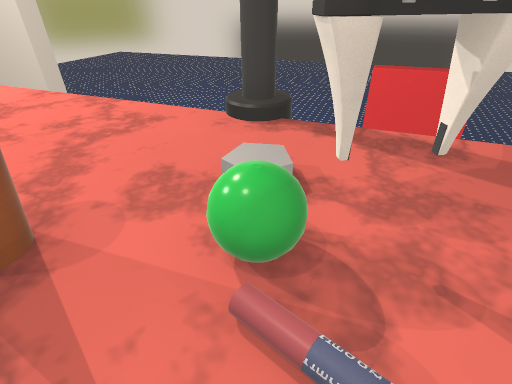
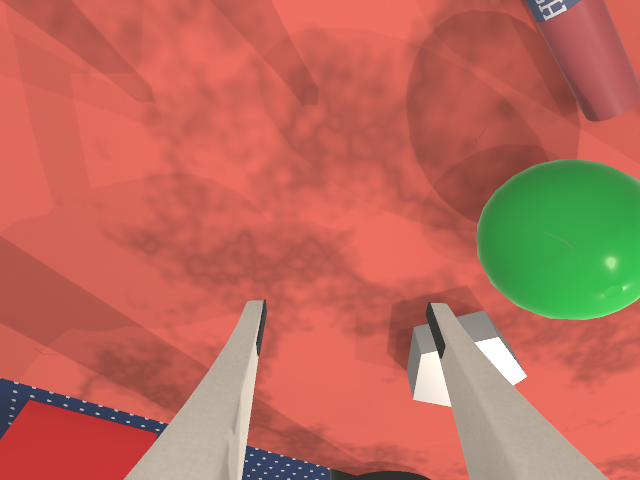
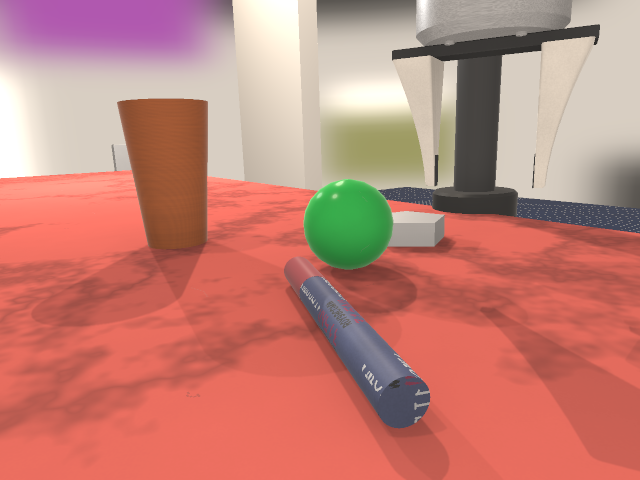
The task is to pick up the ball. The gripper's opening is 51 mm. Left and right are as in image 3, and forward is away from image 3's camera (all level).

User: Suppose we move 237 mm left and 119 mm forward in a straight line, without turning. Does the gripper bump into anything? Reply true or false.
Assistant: true
